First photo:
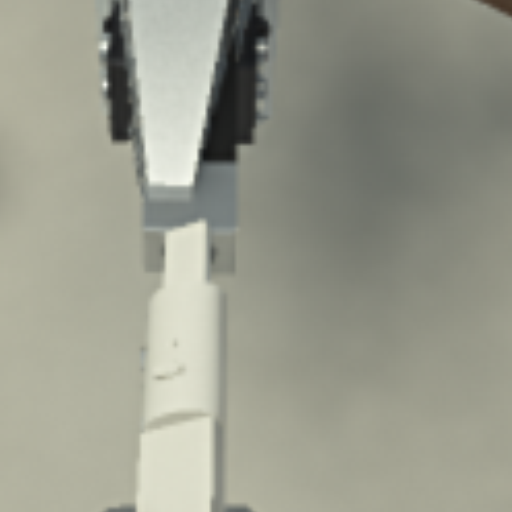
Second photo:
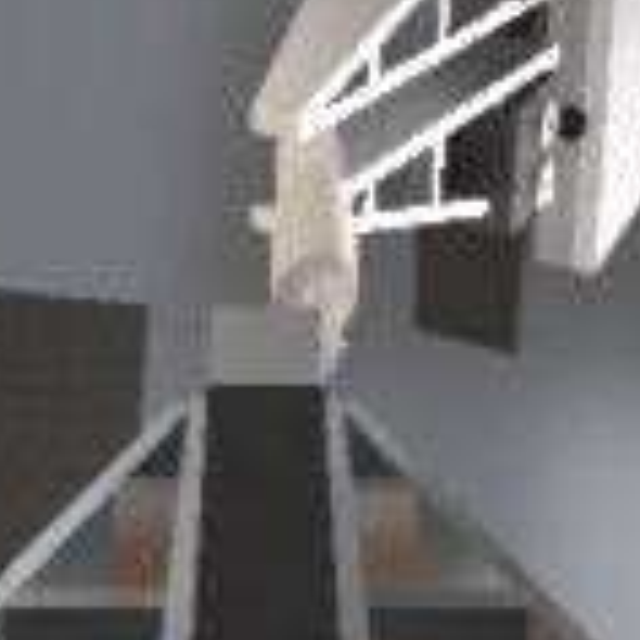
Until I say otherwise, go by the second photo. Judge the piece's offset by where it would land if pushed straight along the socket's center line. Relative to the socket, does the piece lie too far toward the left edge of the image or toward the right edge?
It lies too far toward the right edge.
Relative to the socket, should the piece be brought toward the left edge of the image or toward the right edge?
It should be brought toward the left edge.
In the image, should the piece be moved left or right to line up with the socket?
Left
